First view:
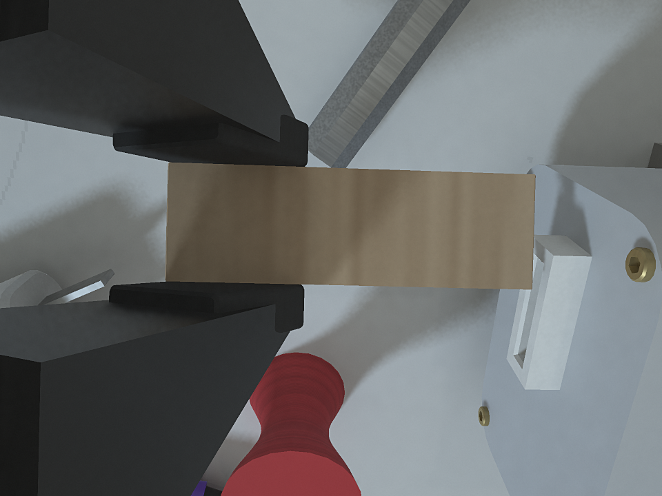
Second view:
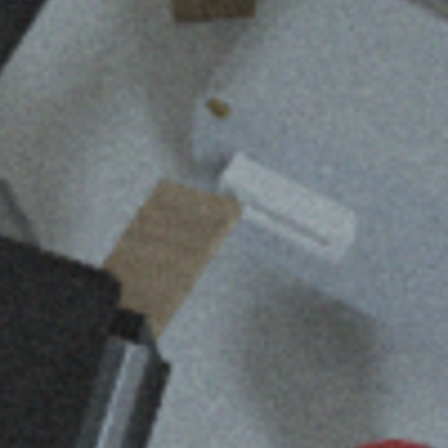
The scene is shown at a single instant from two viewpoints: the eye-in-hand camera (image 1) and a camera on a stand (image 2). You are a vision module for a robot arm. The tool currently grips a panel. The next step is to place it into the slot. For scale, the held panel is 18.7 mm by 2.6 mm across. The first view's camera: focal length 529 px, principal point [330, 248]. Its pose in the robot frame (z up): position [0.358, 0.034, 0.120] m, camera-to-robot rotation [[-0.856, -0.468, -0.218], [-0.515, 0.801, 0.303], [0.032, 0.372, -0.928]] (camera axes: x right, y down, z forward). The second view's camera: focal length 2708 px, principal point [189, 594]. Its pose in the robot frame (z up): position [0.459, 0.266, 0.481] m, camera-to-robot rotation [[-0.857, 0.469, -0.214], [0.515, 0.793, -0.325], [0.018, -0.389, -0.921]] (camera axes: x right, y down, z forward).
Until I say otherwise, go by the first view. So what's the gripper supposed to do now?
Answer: Turn the panel 21° clockwise, as seen from its tail end. Move the panel 14 mm toward the bottom of the picture and 7 mm away from the viewer. Then slide it straight in.

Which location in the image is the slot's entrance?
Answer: [527, 312]

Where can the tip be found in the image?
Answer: [531, 232]

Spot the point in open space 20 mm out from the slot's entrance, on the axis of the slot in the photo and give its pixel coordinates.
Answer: [415, 309]

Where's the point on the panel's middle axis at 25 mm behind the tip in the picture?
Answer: [380, 228]

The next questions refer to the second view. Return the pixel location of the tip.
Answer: [203, 193]

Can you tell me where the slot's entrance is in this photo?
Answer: [279, 221]

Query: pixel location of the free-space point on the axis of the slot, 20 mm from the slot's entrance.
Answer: [226, 301]

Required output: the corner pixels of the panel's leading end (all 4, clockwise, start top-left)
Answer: [161, 178], [241, 200], [245, 209], [165, 187]

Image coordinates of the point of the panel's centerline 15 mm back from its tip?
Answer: [162, 253]

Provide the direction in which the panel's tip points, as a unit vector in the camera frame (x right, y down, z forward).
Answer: [0.50, -0.79, 0.34]

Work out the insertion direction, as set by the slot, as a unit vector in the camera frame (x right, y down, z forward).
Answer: [0.50, -0.79, 0.34]

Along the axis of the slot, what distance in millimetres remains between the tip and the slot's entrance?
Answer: 2 mm

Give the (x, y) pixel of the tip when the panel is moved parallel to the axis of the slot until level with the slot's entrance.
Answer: [209, 184]

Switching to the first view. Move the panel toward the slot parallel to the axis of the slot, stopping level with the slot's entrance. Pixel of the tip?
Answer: [545, 232]

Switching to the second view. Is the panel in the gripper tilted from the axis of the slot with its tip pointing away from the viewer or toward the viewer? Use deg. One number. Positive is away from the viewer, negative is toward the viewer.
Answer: 0
